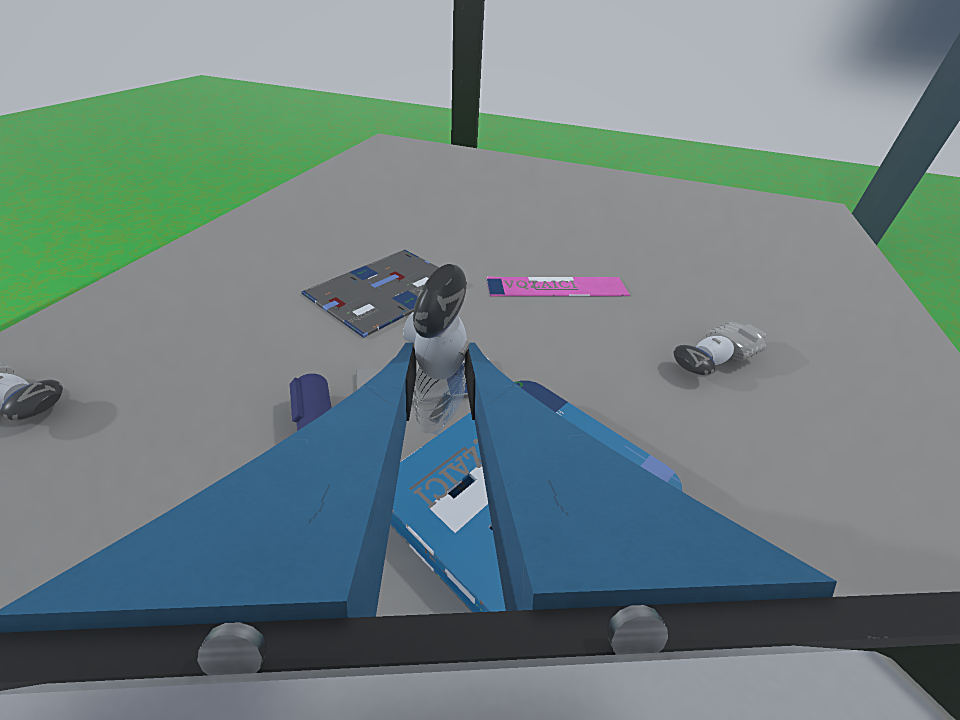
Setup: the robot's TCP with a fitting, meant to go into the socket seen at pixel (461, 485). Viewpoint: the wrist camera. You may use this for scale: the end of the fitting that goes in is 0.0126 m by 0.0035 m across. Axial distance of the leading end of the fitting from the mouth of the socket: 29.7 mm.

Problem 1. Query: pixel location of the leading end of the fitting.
[441, 422]
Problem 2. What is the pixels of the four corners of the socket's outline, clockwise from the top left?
[446, 491], [469, 472], [477, 479], [453, 498]
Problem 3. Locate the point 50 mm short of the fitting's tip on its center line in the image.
[440, 331]
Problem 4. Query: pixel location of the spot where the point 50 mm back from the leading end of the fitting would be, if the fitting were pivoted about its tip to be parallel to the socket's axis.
[441, 317]
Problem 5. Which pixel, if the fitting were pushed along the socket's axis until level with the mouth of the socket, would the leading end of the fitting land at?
[440, 468]
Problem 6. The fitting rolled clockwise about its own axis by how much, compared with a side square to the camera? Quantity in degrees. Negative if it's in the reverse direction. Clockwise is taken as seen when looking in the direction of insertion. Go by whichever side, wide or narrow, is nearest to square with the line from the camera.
27
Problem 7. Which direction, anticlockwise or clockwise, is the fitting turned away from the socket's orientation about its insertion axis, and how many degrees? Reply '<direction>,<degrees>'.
anticlockwise,20
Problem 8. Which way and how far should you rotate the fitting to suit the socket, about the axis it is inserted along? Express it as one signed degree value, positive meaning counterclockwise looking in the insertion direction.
-20°
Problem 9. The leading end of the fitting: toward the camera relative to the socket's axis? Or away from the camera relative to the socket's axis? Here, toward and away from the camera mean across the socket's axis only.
Away
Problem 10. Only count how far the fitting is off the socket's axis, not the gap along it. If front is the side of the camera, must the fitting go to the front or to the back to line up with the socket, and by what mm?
To the front, 8 mm.
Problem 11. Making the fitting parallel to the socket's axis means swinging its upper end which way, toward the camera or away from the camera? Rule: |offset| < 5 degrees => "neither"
Away
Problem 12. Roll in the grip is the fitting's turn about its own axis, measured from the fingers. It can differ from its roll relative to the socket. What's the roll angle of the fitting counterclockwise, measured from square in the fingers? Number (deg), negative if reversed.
-27
